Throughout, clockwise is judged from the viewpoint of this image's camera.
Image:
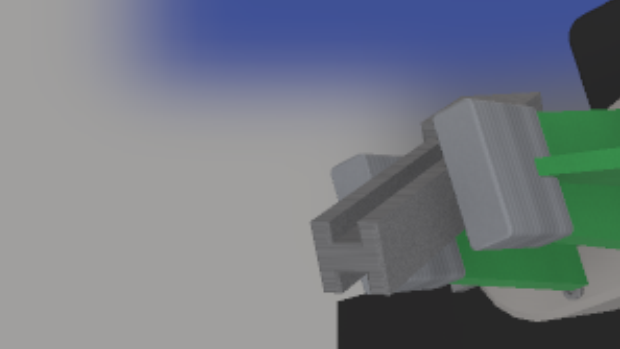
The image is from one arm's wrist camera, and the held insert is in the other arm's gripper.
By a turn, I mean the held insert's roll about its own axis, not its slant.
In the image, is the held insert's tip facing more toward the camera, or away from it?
toward
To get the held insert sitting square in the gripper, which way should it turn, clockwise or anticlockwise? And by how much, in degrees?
anticlockwise, 22°
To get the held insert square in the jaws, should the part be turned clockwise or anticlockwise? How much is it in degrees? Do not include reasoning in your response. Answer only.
anticlockwise, 22°
